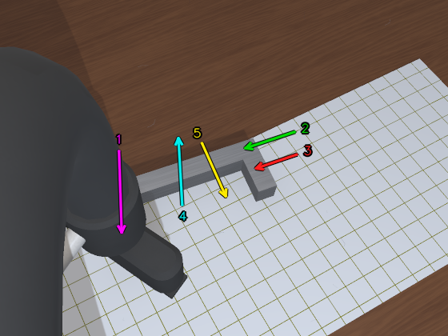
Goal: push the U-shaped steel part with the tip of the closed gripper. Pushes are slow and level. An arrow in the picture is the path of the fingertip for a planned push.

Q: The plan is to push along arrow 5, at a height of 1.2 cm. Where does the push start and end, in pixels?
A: From (201, 143) to (225, 196)

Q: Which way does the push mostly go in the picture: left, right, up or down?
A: down

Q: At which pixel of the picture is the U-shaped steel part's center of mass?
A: (190, 182)

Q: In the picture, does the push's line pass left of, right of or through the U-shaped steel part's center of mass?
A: Right of it

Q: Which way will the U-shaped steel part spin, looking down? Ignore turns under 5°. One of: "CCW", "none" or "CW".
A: CW
